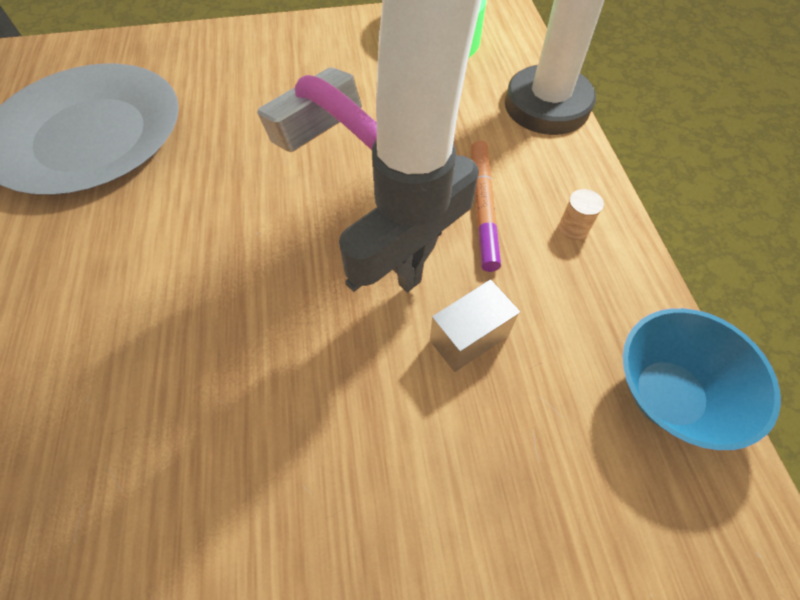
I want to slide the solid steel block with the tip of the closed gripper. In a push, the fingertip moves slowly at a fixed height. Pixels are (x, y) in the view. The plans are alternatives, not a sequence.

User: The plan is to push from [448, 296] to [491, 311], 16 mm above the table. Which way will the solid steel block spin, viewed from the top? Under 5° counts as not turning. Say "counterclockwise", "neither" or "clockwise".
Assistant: clockwise

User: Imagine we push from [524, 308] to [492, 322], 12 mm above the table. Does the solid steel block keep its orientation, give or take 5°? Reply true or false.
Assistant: true

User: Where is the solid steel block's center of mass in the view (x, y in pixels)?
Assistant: [472, 326]

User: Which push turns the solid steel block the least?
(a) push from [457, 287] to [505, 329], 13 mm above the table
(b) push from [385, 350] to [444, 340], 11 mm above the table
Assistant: (b)
